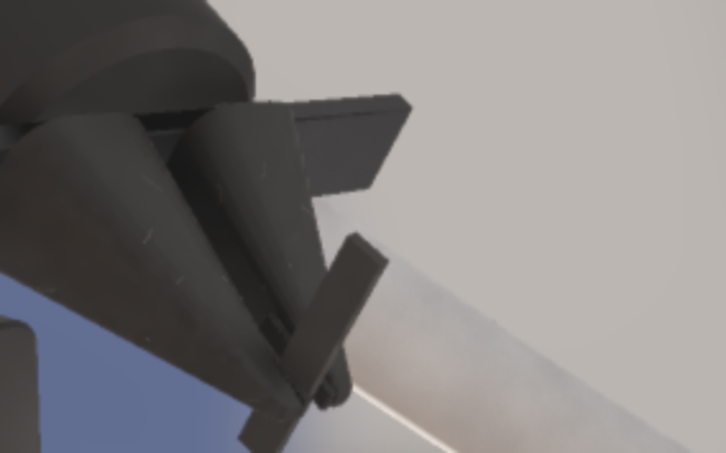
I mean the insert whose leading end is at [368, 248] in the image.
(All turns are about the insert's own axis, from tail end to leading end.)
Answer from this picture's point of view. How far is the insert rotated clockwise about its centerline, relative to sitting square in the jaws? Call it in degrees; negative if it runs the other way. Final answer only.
-13
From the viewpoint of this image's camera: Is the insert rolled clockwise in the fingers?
no
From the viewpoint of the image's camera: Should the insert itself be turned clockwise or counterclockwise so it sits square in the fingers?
clockwise
